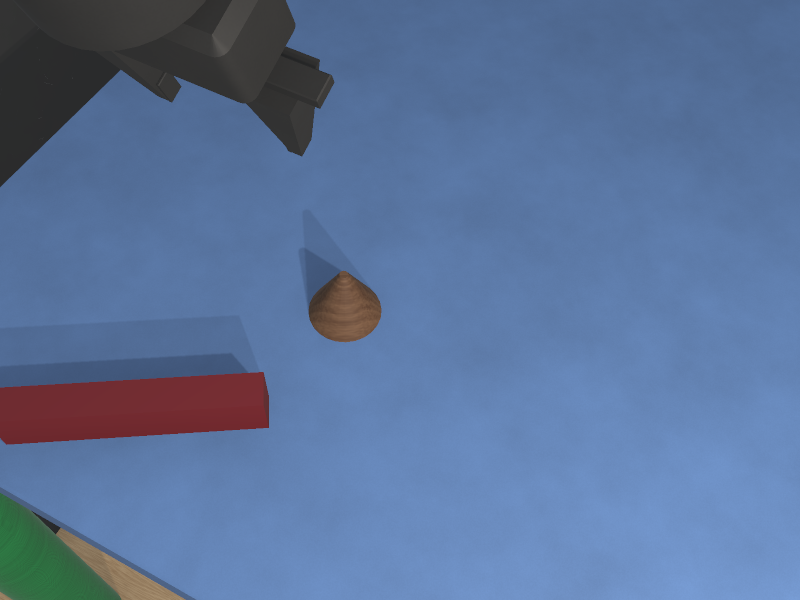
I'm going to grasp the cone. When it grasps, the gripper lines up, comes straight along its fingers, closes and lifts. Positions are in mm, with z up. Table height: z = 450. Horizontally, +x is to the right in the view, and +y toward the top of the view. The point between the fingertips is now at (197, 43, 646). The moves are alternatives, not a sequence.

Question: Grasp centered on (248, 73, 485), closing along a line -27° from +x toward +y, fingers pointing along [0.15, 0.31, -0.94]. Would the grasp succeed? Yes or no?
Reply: No

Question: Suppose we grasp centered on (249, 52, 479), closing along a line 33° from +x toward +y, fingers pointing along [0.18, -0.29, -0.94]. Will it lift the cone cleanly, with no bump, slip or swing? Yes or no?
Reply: No

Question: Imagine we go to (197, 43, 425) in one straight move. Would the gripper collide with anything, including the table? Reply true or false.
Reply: true

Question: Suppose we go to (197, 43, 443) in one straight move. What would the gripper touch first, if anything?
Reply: The table

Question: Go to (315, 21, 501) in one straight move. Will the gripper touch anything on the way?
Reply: No
